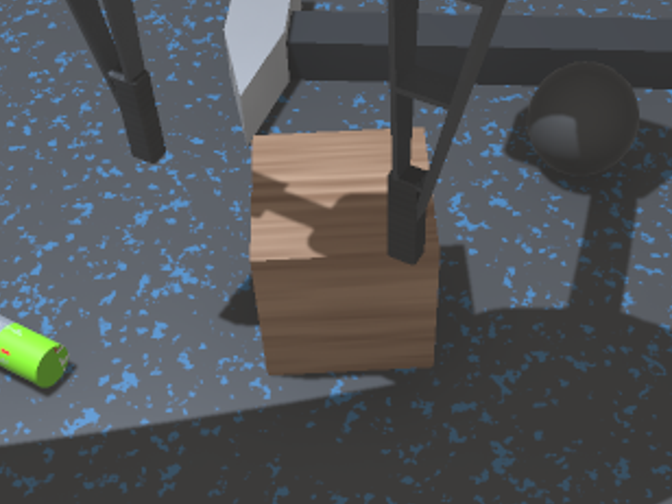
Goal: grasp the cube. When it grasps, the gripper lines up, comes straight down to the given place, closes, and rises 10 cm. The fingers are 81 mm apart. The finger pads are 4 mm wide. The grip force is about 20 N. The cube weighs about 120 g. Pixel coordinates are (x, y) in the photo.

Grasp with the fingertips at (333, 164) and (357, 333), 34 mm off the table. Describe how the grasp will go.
It's held firmly, and lifts cleanly.
